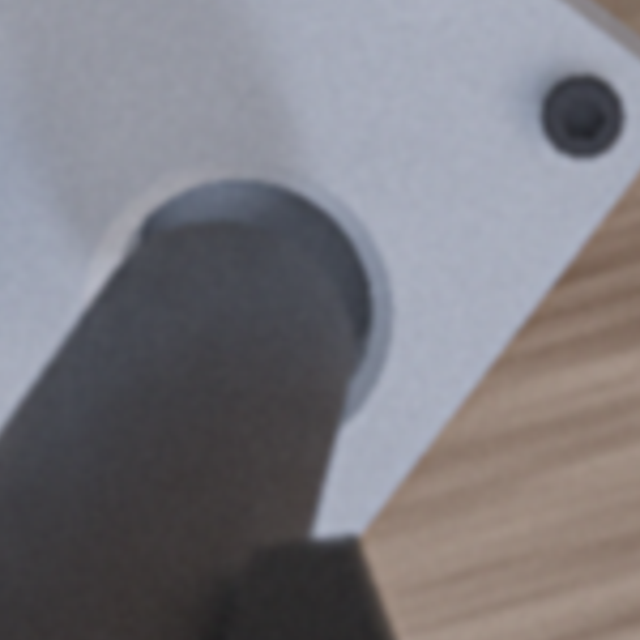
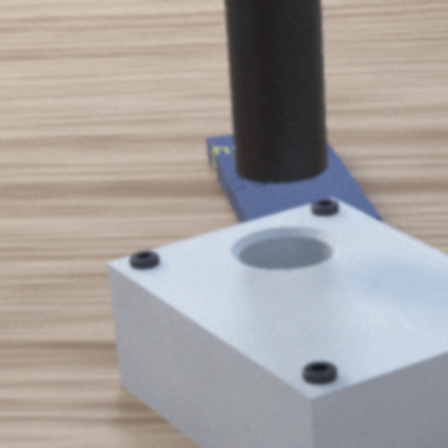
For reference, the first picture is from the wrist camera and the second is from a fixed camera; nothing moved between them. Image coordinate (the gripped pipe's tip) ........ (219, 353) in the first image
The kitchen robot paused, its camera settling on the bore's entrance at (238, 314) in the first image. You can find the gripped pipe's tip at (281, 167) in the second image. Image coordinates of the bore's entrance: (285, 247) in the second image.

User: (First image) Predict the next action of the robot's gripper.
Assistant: It's lined up and straight, so slide it straight in.
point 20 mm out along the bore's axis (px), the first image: (216, 362)
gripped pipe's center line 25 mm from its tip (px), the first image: (186, 426)
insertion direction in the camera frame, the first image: [0.01, -0.12, 0.99]
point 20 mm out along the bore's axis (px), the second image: (280, 151)
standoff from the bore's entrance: 16.7 mm
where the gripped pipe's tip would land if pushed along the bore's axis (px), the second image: (285, 247)
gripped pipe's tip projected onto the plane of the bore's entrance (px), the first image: (237, 314)
